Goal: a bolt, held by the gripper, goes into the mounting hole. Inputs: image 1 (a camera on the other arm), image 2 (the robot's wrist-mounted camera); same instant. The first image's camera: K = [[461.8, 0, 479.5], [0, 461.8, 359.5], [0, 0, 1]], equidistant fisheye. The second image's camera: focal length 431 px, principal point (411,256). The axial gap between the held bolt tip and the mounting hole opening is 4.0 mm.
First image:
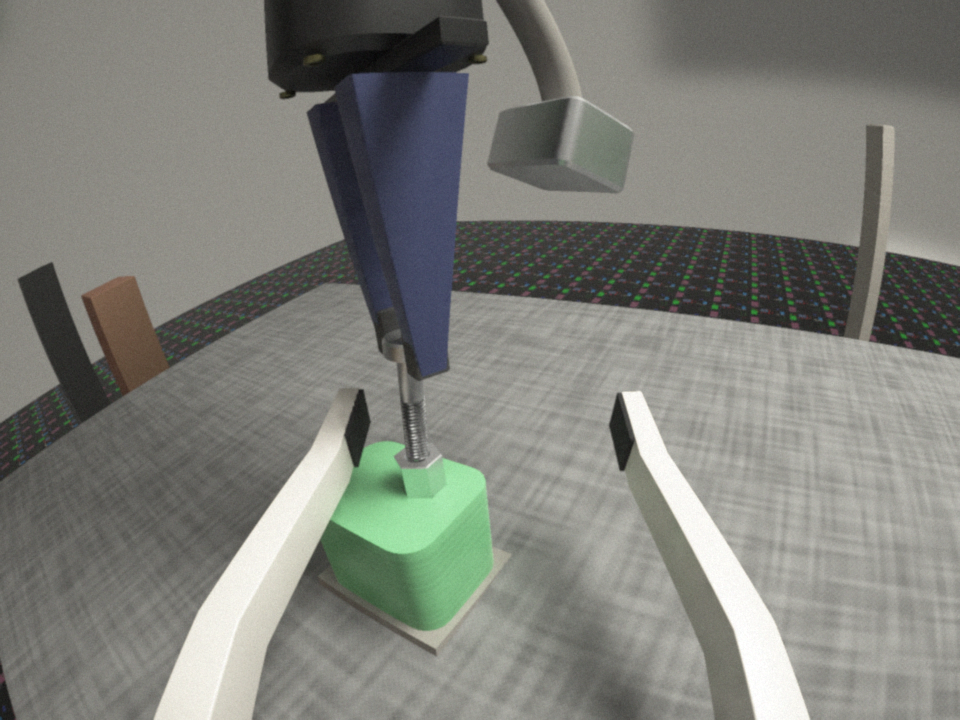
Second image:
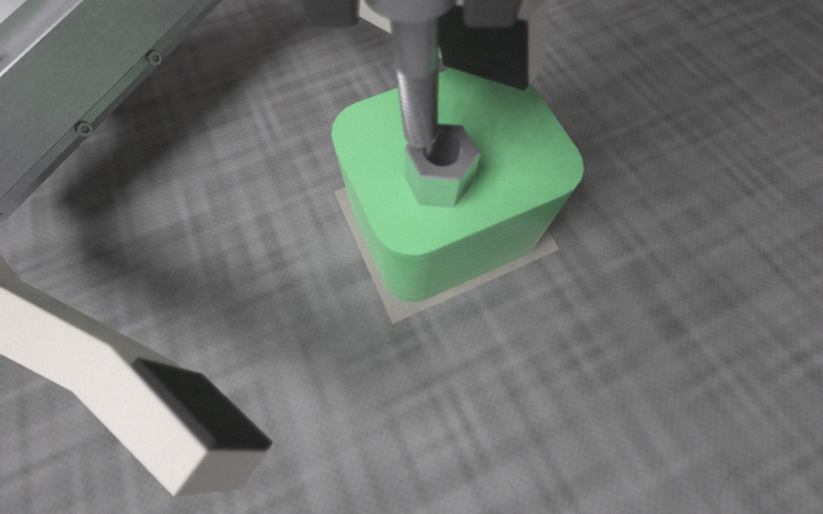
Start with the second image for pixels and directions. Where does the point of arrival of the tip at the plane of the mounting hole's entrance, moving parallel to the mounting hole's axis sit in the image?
(420,143)
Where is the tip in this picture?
(420,132)
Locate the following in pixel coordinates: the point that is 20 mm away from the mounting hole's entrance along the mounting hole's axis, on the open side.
(449,87)
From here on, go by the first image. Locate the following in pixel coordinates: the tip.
(417,454)
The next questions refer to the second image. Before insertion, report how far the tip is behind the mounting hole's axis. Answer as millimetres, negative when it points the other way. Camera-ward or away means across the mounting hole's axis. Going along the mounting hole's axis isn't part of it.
1.3
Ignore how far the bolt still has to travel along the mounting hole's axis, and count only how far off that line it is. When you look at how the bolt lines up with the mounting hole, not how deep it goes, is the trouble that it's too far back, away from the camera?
Yes
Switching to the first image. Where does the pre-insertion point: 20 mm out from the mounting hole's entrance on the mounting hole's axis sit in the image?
(408,405)
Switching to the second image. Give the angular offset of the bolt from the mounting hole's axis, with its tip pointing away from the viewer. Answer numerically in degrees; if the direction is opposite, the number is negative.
3
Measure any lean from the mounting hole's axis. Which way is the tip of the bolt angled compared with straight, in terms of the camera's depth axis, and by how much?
Away from the camera, 3°
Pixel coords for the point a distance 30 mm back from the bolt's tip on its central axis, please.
(414,23)
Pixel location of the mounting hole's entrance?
(442,149)
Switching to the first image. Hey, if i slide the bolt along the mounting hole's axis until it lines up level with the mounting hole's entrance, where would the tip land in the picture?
(419,463)
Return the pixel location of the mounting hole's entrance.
(417,455)
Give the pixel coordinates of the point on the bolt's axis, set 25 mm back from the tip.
(411,389)
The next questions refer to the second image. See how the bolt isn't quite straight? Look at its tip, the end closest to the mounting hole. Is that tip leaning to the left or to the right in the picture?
Right
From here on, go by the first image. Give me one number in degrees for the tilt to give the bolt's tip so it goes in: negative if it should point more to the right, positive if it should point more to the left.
-4°
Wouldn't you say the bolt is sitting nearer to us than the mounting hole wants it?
Yes
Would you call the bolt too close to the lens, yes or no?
Yes
